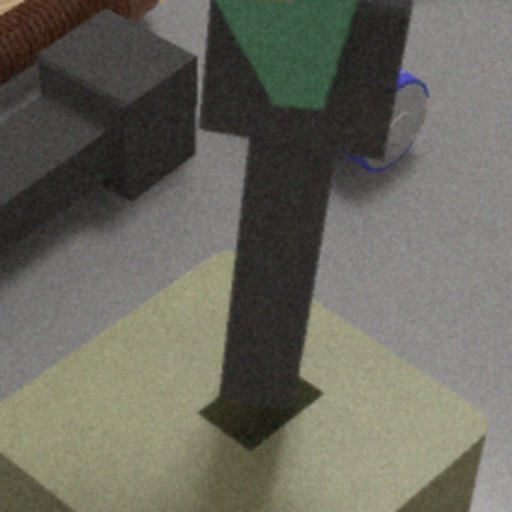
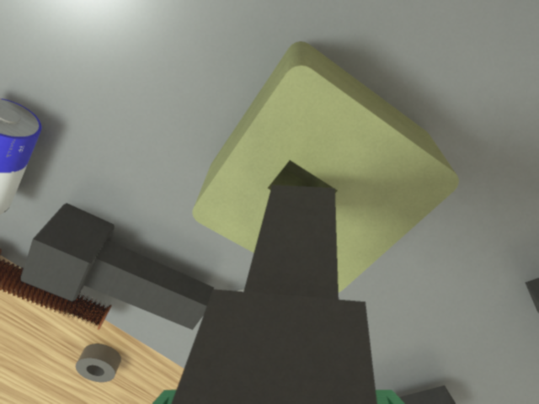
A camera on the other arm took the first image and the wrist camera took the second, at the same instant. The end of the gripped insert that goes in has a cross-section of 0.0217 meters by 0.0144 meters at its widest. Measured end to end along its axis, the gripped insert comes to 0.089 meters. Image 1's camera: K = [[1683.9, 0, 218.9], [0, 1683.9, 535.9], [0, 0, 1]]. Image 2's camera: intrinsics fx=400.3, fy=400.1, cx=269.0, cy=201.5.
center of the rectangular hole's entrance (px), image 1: x=261, y=403
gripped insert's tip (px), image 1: x=263, y=366
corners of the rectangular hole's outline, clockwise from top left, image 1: x=196, y=412, x=271, y=356, x=325, y=393, x=250, y=452
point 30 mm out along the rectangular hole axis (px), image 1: x=267, y=293
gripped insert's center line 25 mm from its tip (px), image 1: x=277, y=267
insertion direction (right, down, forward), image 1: [-0.02, 0.62, 0.78]
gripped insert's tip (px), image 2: x=302, y=204
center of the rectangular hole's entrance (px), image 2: x=302, y=189
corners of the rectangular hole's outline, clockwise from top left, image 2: x=289, y=159, x=338, y=190, x=314, y=216, x=267, y=188
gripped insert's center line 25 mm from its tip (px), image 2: x=297, y=246
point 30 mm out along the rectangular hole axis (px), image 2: x=303, y=239
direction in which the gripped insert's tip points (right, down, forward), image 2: [0.13, -0.49, 0.86]
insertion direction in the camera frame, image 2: [0.06, -0.54, 0.84]
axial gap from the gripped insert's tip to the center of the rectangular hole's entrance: 10.4 mm
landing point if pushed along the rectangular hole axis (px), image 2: x=302, y=189
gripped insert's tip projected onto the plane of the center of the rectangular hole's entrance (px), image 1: x=261, y=403
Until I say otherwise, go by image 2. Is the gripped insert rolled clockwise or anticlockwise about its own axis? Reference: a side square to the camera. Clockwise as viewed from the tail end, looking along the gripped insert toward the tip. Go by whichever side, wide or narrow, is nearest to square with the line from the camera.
anticlockwise
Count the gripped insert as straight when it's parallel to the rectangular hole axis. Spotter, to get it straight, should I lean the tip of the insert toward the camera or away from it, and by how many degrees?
Toward the camera, 3°
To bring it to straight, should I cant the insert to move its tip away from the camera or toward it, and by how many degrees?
Tip toward the camera, 3°
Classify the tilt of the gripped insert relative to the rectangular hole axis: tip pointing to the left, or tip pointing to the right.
right
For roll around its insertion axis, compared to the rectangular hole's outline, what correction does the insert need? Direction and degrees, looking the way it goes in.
Clockwise 35°
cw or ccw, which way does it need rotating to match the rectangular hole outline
cw
